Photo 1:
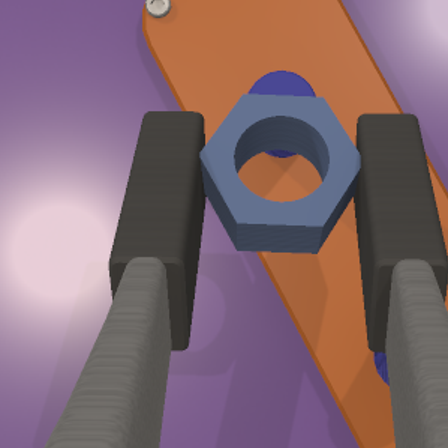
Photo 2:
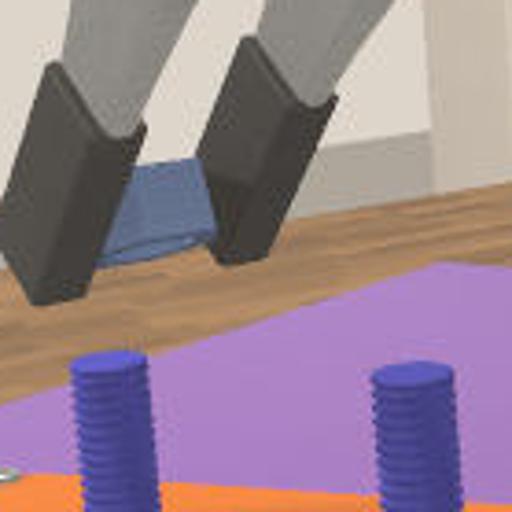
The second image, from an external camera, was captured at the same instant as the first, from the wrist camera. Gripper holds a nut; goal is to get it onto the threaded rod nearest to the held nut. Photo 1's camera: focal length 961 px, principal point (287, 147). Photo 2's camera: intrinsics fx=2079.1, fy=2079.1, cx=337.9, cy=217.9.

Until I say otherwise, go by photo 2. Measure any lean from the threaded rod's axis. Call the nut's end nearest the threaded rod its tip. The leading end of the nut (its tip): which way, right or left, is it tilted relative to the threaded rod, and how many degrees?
Right, 8°
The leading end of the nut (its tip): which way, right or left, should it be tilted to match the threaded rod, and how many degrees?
Left, 8°
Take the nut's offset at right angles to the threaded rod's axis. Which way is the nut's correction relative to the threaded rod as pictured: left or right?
Left
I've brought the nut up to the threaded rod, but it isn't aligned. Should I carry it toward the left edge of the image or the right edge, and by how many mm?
The left edge, 7 mm
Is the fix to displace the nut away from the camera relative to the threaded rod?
Yes
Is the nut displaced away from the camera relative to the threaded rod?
No
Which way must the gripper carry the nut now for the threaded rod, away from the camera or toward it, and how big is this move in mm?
Away from the camera, 13 mm.
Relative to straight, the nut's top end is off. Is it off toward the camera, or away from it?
away
